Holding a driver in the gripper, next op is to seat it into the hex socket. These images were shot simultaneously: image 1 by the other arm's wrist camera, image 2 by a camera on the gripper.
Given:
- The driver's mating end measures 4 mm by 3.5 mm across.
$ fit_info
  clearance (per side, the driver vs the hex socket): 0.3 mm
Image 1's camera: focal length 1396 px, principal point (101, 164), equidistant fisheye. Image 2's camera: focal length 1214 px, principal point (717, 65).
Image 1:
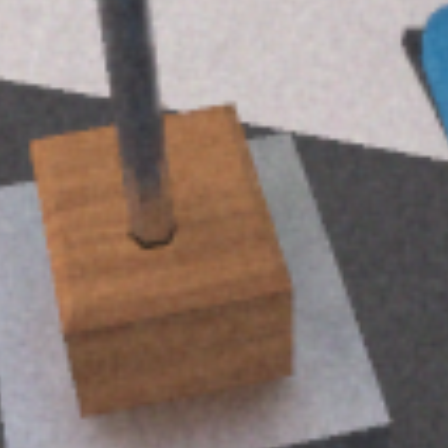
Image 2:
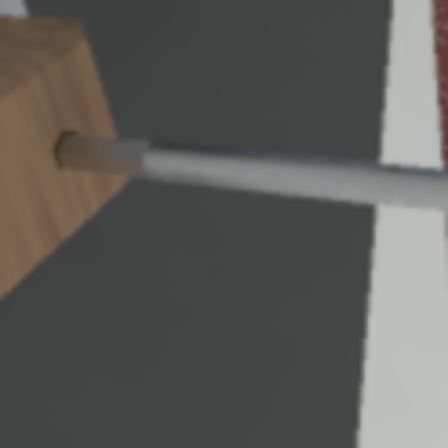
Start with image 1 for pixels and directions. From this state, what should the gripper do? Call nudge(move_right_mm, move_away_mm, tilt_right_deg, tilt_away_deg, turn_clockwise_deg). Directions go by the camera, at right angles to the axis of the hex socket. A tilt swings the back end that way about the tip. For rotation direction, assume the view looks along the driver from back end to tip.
nudge(0.0, -0.2, 0, 0, 0)
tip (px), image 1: (152, 227)
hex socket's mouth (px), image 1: (153, 230)
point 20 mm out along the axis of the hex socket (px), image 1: (131, 64)
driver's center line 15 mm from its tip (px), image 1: (137, 106)
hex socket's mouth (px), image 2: (68, 150)
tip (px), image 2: (68, 151)
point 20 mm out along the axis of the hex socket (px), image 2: (245, 168)
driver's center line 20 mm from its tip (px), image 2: (246, 169)
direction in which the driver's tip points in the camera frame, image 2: [-0.98, -0.08, 0.18]
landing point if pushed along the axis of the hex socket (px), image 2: (67, 151)
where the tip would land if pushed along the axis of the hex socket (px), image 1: (153, 229)
